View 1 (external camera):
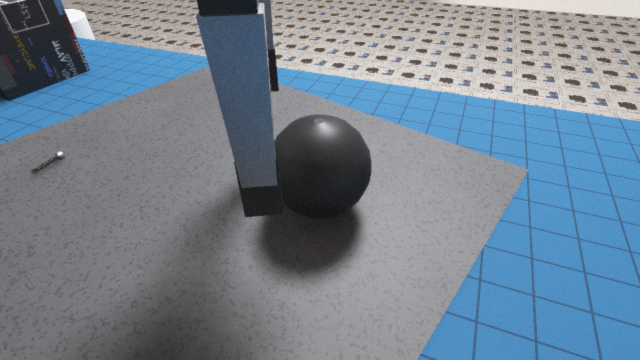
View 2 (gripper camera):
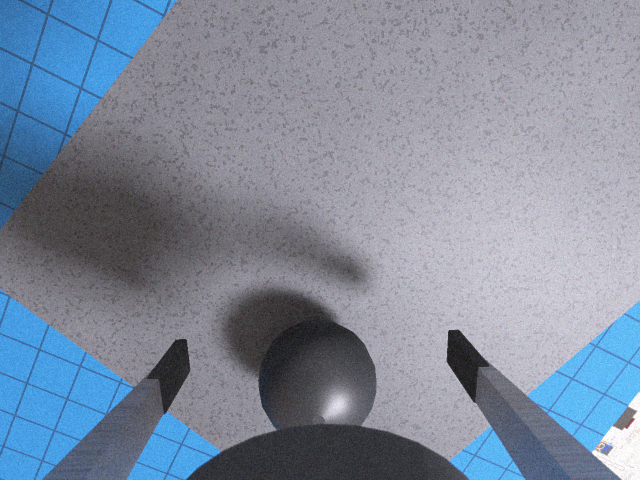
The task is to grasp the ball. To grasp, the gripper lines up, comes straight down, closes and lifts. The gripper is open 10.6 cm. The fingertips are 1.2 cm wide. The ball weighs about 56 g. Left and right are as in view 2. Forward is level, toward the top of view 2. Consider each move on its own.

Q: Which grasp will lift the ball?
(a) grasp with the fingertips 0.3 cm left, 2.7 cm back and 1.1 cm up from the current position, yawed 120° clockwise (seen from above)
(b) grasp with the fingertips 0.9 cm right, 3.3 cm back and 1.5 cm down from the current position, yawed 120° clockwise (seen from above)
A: (b)

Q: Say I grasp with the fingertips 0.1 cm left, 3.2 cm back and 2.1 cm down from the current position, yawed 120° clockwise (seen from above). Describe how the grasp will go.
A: It's held firmly, and lifts cleanly.

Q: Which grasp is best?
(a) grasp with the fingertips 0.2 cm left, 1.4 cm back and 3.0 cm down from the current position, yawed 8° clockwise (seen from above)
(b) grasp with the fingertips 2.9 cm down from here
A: (a)

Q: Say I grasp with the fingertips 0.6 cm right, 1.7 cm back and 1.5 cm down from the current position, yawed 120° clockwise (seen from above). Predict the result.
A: It's held firmly, and lifts cleanly.

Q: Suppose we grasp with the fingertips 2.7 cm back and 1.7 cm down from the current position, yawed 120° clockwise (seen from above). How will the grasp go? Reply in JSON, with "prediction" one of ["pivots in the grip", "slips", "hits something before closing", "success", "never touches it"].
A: {"prediction": "success"}

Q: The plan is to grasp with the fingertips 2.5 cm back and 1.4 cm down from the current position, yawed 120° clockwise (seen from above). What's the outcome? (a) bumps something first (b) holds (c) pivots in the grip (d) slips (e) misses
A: b
